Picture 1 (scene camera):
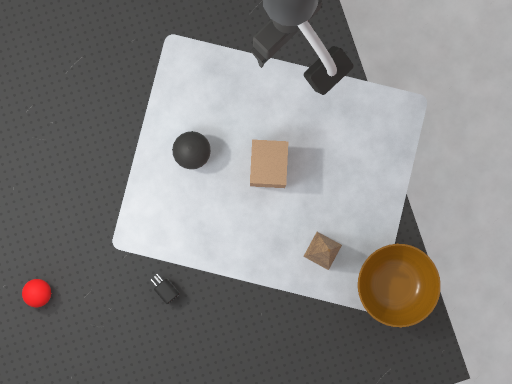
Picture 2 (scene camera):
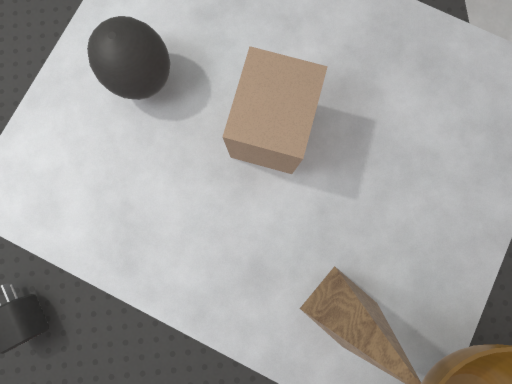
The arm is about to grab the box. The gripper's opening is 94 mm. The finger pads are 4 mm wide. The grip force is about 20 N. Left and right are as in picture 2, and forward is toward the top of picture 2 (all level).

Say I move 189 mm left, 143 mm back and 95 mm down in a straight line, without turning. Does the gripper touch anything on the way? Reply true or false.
false
